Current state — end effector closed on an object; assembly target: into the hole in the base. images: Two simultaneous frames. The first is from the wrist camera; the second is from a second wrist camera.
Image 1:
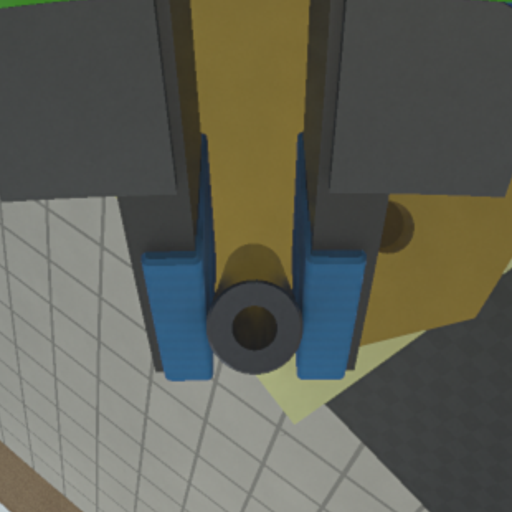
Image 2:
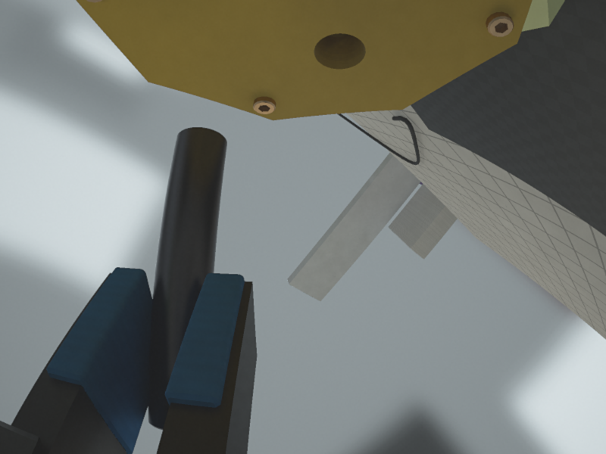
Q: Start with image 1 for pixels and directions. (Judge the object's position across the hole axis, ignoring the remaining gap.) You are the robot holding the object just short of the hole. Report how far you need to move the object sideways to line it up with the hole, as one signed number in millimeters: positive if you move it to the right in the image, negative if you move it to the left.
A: +28 mm
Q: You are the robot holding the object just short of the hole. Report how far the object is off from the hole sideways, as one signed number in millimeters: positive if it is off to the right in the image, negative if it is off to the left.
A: -28 mm
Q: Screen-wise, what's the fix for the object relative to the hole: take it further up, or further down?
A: Take it further up on the screen.
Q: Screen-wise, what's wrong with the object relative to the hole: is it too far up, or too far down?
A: It's too far down on the screen.
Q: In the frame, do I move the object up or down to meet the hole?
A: up
